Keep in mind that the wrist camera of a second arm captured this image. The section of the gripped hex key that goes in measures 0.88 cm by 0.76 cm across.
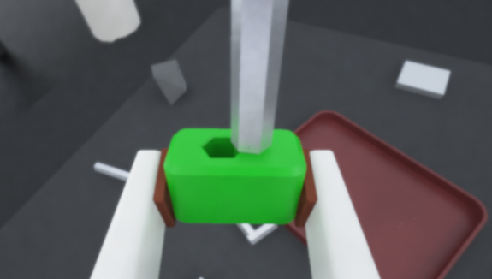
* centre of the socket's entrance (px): [223, 146]
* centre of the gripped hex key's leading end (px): [250, 145]
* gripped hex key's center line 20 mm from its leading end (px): [257, 41]
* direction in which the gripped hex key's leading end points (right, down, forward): [-0.01, 0.74, 0.68]
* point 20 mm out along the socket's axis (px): [219, 44]
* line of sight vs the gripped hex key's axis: 58 deg
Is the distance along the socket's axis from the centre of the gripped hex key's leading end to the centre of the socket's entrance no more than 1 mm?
yes
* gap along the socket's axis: 0.3 mm
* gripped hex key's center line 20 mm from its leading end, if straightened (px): [256, 42]
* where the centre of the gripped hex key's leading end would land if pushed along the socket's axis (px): [250, 146]
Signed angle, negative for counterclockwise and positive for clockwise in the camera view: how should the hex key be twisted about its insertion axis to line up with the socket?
-8°
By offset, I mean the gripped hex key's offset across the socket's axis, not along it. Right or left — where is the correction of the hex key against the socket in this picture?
Left
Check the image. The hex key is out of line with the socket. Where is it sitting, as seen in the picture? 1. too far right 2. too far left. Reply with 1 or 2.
1
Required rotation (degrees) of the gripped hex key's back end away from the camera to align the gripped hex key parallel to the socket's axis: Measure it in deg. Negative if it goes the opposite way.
-2
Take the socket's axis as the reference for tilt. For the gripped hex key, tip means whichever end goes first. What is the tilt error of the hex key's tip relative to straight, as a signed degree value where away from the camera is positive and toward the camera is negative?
-2°
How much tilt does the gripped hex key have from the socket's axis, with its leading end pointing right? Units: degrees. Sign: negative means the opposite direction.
-1
